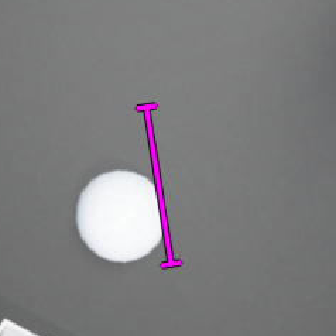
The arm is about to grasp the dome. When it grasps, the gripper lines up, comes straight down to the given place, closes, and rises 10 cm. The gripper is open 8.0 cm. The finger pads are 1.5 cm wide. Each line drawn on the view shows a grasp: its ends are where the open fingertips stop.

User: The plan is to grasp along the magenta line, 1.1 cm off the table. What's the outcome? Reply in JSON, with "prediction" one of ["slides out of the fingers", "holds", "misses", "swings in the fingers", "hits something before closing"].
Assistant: {"prediction": "slides out of the fingers"}
